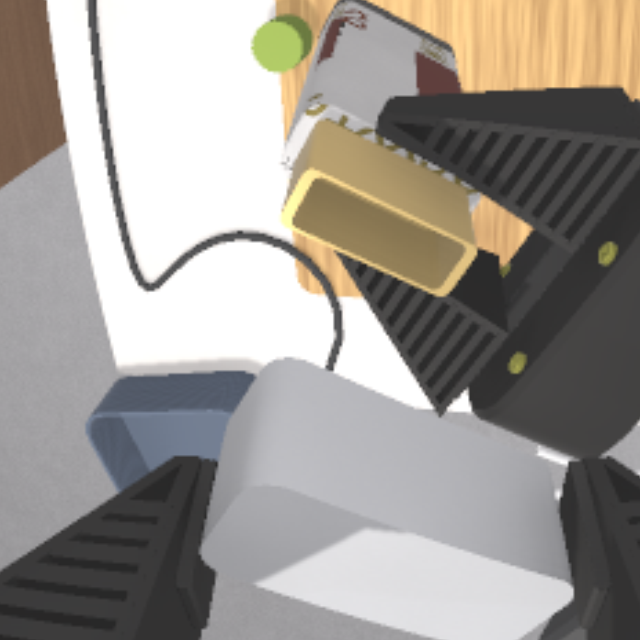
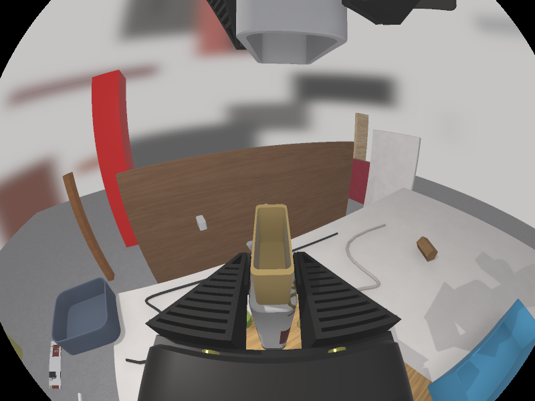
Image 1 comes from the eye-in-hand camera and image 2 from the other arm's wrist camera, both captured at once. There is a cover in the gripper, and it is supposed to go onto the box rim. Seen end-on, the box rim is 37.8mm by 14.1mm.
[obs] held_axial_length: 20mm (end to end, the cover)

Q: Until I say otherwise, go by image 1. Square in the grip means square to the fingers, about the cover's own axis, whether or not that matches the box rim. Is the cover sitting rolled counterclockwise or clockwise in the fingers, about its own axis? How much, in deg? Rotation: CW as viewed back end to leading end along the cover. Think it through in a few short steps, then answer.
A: Across its leading end, its midline runs from (244, 394) to (522, 504)
Square in the fingers, that would run from (233, 452) to (553, 453)
So it's rolled about 30° clockwise
Answer: clockwise, 30°
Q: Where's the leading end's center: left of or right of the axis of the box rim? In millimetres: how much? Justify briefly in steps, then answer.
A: Leading end at (393, 455), box rim at (379, 235)
Gap along the axis ≈ 59.6 mm
Pushed straight on, it lands at (394, 221)
Its miss has a component of 14.8 px right
Scale that way ≈ 5.2 px/mm
Offset = 14.8 / 5.2 = 2.8 mm
Answer: right, 2.8 mm
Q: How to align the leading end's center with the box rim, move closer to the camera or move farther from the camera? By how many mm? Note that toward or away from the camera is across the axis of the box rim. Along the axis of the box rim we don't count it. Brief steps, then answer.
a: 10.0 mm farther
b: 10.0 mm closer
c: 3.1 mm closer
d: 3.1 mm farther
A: Image 1: leading end at (393, 455), box rim at (379, 235)
Image 2: leading end at (286, 53), box rim at (271, 233)
Let g be the gap along the axis, d the offset away from image 1's camera, and s the offset to the right in image 1
s ≈ 2.8 mm
In image 1 it looks 28.3 mm out along the axis: 0.52 g + 0.85 d - 0.02 s = 28.3
In image 2 it looks 41.6 mm out along the axis: 0.71 g - 0.32 d - 0.63 s = 41.6
Solving: g = 59.7 mm, d = -3.1 mm
Answer: d
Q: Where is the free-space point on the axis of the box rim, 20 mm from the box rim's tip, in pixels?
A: (377, 296)
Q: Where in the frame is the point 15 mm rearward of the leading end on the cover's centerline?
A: (393, 549)
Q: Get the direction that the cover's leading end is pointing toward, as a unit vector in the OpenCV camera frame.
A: [-0.02, -0.54, 0.84]
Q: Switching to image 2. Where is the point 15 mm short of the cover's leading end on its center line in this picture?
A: (287, 3)
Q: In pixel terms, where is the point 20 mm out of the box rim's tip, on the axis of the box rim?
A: (271, 188)
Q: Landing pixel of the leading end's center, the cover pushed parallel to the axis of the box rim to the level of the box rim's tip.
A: (283, 234)
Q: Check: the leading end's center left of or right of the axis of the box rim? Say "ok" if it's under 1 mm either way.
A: right
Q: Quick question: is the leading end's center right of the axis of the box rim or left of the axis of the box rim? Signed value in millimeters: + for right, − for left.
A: 4.3
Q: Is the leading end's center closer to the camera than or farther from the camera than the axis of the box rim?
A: closer
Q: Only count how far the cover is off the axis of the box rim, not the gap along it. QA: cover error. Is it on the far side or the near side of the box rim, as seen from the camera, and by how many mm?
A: Near side, 0.8 mm
